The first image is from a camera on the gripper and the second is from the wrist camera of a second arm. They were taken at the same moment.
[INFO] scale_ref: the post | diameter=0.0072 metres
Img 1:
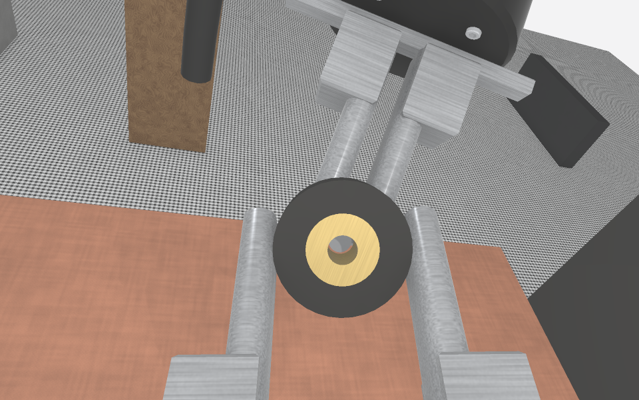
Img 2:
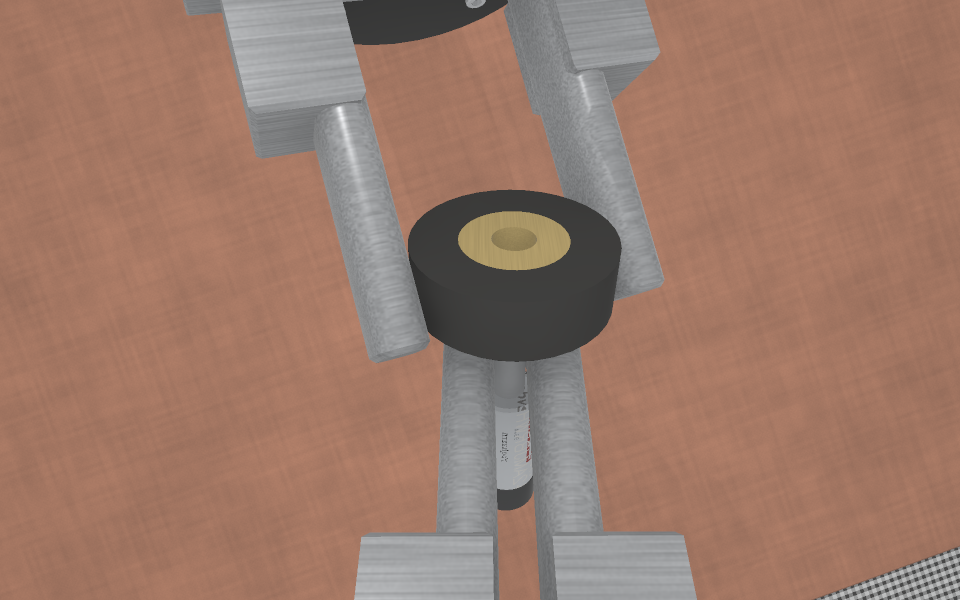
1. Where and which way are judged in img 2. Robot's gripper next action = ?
It's lined up and straight, so guide it straight on.
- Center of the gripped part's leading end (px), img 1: [340, 240]
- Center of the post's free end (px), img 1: [340, 241]
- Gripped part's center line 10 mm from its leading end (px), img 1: [341, 247]
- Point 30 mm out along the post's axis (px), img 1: [346, 266]
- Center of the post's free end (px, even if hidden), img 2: [511, 297]
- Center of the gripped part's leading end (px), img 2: [512, 297]
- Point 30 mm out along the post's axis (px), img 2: [516, 157]
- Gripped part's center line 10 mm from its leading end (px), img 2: [513, 255]
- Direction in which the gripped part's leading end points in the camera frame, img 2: [0.00, 0.80, 0.60]
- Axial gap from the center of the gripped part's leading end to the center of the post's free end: 0 mm
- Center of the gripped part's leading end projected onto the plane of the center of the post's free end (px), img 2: [512, 298]
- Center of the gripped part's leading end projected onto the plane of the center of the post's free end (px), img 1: [340, 240]
